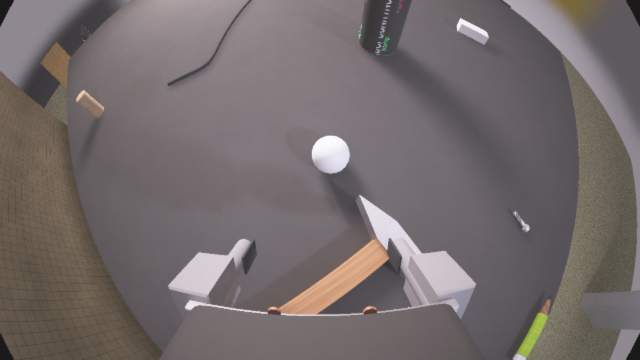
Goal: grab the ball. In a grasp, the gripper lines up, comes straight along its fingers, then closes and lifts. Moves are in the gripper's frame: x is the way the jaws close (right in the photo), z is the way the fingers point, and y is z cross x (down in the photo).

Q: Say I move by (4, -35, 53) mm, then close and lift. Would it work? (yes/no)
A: no

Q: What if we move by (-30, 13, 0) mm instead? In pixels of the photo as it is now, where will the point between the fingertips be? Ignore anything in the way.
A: (277, 263)

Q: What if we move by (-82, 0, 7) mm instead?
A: (211, 238)
